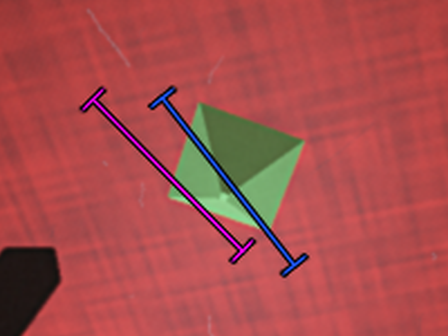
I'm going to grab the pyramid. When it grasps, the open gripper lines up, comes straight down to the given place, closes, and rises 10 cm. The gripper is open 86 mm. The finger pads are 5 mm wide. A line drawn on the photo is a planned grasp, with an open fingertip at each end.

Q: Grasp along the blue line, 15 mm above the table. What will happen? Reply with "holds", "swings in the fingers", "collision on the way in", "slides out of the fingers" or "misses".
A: slides out of the fingers
